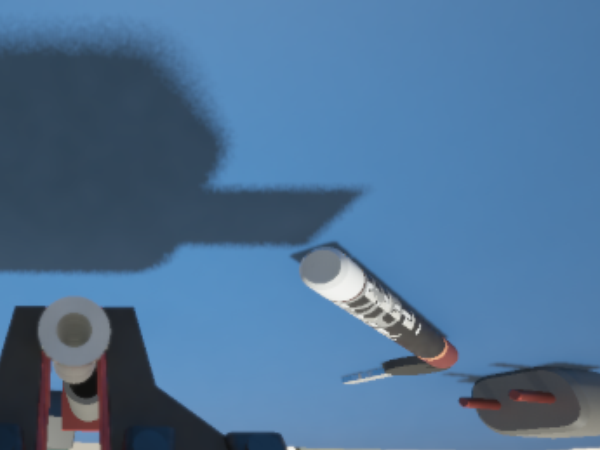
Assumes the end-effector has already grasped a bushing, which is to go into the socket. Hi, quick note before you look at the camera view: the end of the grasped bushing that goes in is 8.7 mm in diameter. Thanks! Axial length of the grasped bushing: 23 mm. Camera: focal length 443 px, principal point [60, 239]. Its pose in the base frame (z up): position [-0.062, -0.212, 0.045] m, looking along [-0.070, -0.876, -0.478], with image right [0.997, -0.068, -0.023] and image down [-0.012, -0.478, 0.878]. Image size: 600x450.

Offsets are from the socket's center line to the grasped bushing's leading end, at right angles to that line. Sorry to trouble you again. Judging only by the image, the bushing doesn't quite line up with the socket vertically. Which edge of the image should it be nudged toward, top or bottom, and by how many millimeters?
Top, 2.0 mm
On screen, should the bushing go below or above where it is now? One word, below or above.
above
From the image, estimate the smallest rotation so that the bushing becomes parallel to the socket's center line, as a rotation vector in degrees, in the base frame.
[0, 0, 2]
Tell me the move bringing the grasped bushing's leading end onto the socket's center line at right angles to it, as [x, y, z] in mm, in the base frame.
[2.0, 0.0, -2.1]
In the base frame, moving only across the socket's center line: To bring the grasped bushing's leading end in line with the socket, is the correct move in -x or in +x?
+x
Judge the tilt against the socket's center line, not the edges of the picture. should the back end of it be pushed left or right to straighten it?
left
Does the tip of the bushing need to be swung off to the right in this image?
Yes.
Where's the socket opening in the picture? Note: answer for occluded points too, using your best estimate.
[86, 380]
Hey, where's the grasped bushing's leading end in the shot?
[73, 361]
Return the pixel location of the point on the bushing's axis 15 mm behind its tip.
[74, 342]
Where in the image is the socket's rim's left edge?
[68, 380]
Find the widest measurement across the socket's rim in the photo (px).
36 px
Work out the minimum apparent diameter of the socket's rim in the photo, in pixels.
35 px
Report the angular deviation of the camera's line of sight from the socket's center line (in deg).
11.1 deg
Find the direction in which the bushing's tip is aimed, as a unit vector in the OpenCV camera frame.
[0.02, 0.48, 0.88]
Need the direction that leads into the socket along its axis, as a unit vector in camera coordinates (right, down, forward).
[0.07, 0.48, 0.88]
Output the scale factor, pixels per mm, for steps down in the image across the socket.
3.8
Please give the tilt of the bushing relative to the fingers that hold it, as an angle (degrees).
71.0 deg
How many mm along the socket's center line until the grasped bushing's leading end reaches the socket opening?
Hard to tell from nearly end-on: probably 22 to 36 mm. A look from the side would help.
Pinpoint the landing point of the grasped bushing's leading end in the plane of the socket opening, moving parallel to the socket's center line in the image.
[78, 388]
